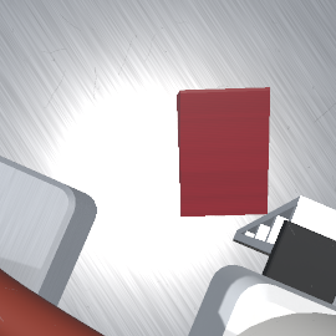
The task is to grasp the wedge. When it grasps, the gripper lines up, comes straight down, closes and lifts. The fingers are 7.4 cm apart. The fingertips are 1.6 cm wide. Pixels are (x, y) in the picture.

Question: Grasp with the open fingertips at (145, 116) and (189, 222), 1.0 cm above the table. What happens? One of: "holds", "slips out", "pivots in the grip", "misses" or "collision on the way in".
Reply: slips out
